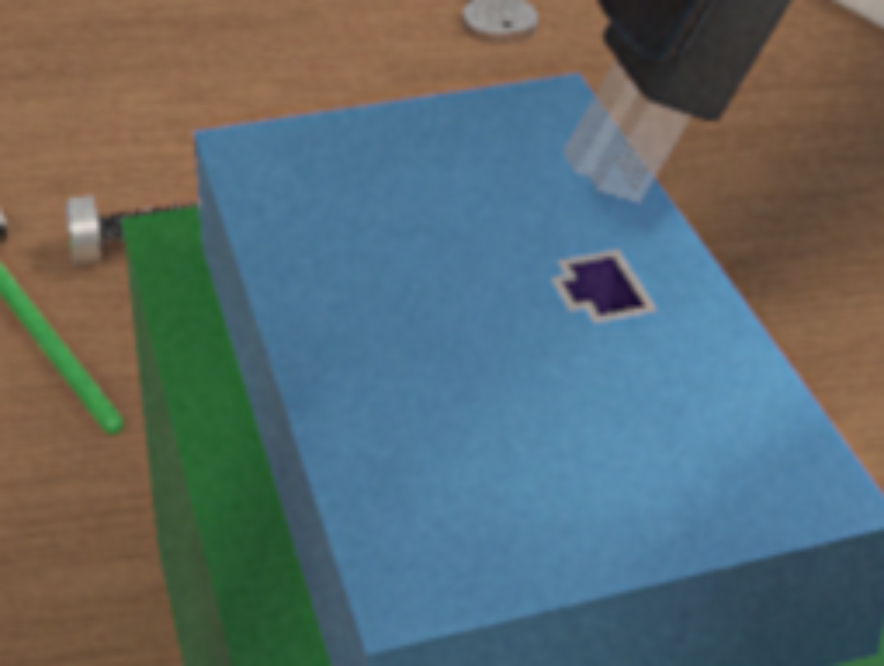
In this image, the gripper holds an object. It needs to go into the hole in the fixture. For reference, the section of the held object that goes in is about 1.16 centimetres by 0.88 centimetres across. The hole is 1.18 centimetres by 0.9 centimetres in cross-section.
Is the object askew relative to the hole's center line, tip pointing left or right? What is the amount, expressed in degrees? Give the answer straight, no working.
25° left
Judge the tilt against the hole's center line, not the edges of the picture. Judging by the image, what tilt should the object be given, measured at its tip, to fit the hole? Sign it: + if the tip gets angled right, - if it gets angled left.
25°
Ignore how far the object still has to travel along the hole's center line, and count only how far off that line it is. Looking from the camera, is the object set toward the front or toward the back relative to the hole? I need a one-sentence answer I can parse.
It is set toward the back.
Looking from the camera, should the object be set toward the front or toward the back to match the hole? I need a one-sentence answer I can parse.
It should be set toward the front.
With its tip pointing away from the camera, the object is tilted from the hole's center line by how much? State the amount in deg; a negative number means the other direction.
-11
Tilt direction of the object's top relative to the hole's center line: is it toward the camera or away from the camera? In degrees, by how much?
11° away
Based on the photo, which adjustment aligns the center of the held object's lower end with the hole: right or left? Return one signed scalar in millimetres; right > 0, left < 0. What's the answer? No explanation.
1.6
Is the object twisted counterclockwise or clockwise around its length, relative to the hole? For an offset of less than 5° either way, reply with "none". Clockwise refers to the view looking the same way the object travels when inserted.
none
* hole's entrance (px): (606, 285)
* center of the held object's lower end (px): (602, 173)
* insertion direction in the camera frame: [-0.02, 0.86, 0.52]
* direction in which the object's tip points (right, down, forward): [-0.45, 0.82, 0.34]
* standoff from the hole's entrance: 15.6 mm
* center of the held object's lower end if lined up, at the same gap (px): (613, 189)
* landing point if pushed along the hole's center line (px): (596, 268)
